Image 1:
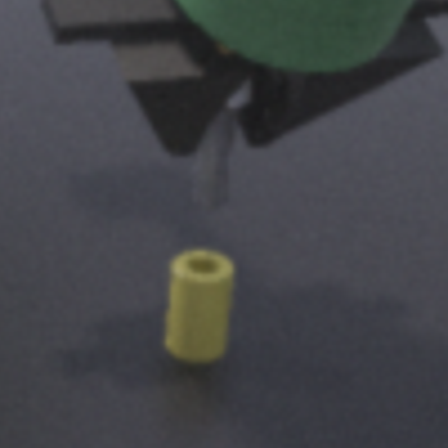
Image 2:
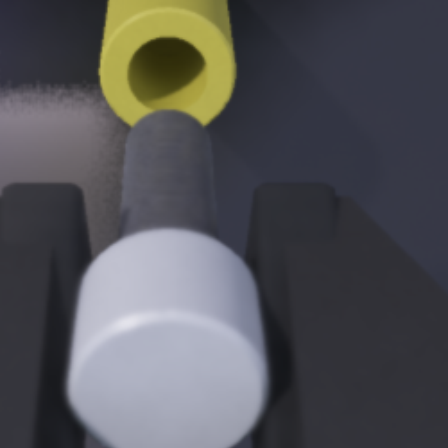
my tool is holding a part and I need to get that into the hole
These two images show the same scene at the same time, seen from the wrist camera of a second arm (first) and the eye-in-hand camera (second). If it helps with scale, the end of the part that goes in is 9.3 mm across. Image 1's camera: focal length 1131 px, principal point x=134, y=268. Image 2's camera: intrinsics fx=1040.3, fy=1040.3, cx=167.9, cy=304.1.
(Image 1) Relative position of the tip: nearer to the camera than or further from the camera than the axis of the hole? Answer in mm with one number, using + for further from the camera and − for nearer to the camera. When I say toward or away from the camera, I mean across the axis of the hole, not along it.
+0.1
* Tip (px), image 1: x=210, y=201
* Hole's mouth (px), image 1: x=203, y=265
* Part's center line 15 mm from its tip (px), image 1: x=215, y=149
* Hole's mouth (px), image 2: x=167, y=75
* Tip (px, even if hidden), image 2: x=168, y=146
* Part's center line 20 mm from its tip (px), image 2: x=168, y=244
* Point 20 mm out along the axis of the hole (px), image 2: x=167, y=149
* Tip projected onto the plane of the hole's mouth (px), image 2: x=168, y=74
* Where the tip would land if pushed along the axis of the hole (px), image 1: x=203, y=265
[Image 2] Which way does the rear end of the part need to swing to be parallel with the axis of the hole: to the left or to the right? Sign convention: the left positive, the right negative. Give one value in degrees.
0
